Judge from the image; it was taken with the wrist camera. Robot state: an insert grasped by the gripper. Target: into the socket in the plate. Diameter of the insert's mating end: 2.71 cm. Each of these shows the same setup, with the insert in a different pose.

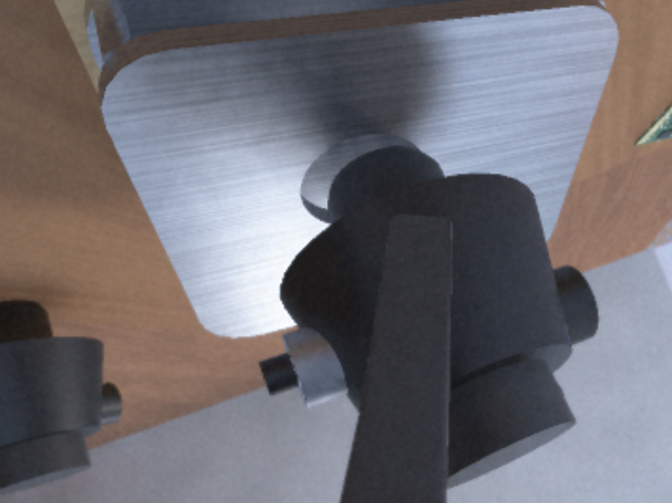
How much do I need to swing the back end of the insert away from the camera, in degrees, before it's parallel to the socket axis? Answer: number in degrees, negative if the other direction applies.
-8
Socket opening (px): [366, 183]
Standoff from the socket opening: 6 mm

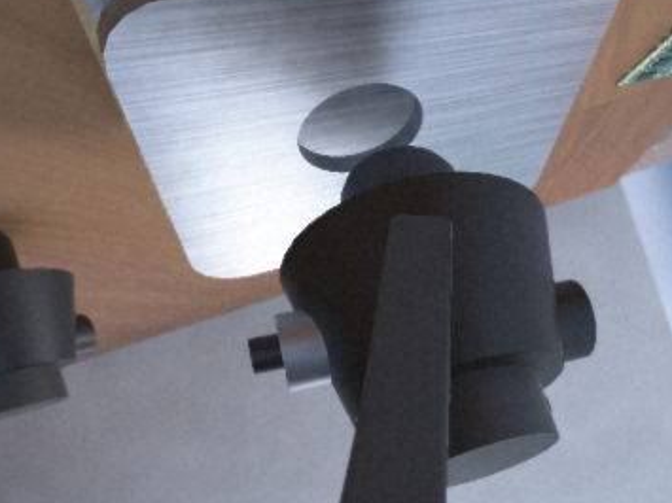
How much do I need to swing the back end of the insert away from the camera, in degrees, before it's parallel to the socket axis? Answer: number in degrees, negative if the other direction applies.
5
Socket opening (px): [362, 131]
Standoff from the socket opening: 17 mm

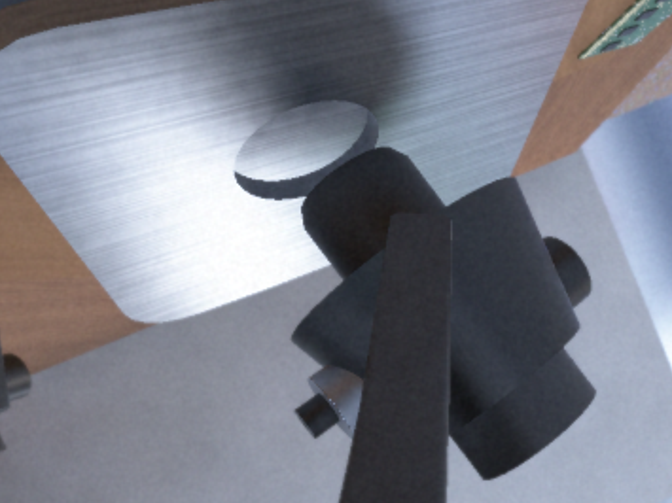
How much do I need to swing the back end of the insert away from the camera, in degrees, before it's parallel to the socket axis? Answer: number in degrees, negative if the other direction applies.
-12
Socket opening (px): [310, 154]
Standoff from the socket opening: 6 mm

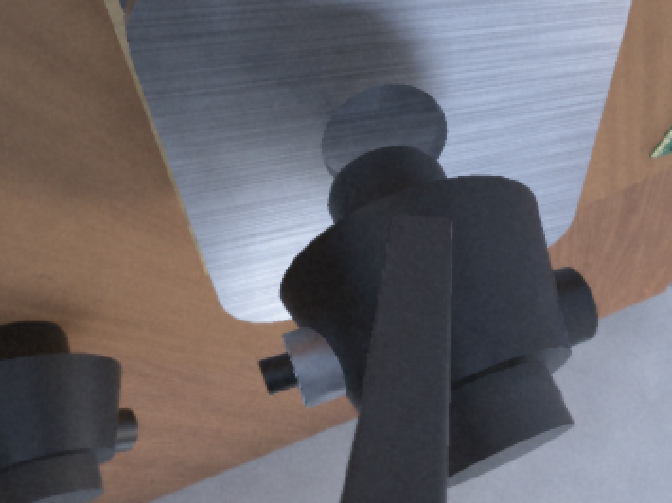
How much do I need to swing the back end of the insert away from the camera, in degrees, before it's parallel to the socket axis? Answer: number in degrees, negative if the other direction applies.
-16
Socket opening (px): [386, 142]
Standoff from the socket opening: 11 mm

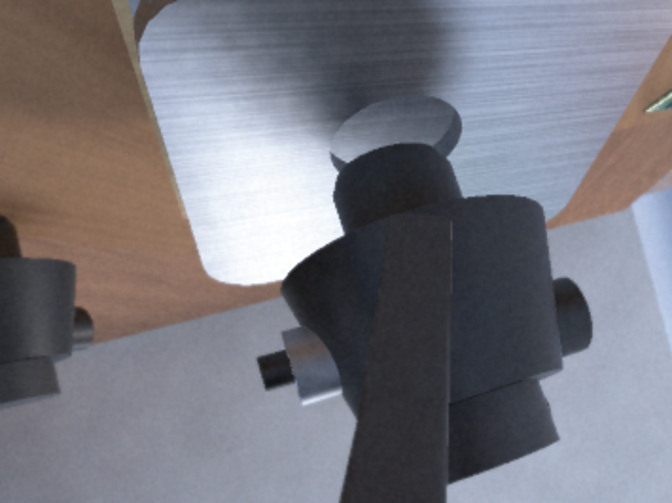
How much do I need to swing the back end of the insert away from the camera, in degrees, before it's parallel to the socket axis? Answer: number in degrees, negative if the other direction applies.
-9
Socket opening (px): [398, 143]
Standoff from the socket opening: 7 mm

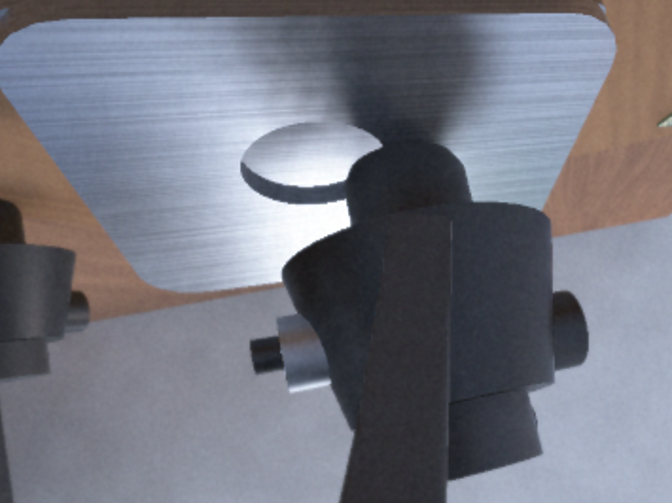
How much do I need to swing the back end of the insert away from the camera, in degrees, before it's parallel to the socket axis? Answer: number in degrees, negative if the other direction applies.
-9
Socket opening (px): [316, 167]
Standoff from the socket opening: 4 mm

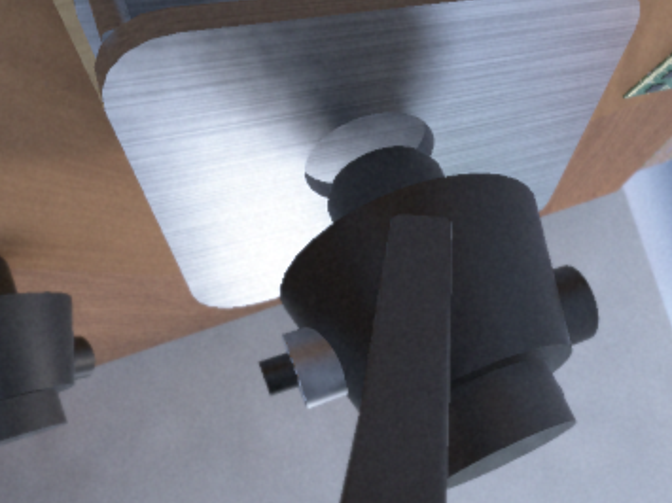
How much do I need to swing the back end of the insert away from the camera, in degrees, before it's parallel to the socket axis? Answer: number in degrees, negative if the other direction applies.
0
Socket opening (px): [371, 160]
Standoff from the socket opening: 6 mm

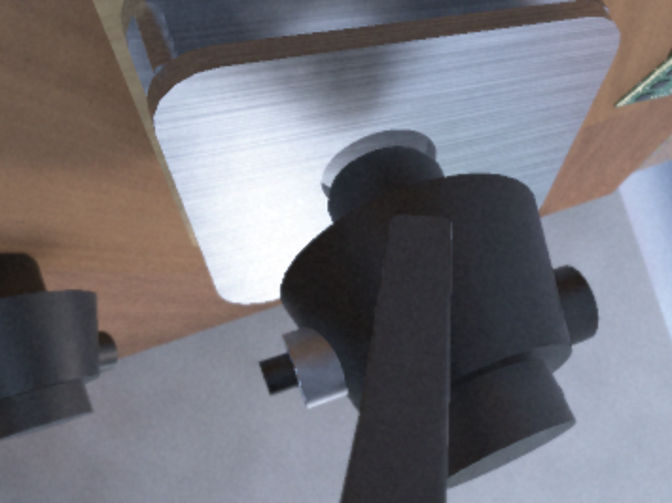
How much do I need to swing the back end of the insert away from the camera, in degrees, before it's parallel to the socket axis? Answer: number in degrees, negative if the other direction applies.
0
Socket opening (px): [380, 170]
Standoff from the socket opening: 13 mm
